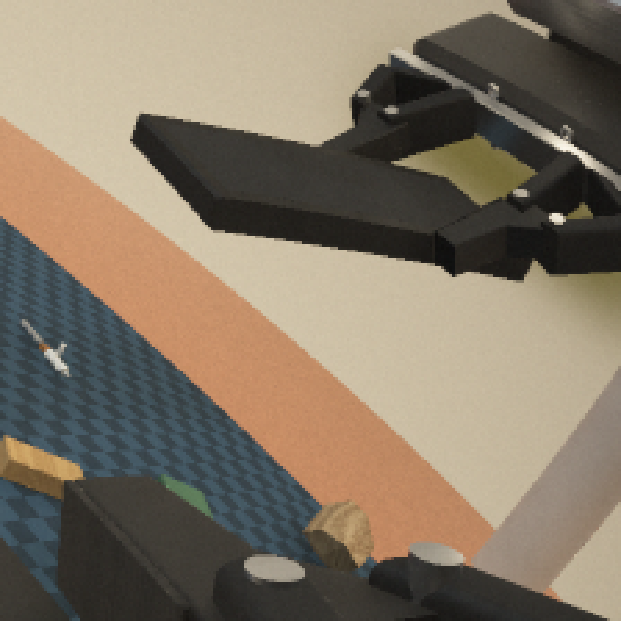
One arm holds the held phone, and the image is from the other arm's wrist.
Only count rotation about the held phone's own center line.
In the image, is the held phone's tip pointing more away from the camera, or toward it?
Toward
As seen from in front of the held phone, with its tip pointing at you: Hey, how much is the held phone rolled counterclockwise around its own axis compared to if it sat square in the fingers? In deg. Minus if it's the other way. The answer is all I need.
-5
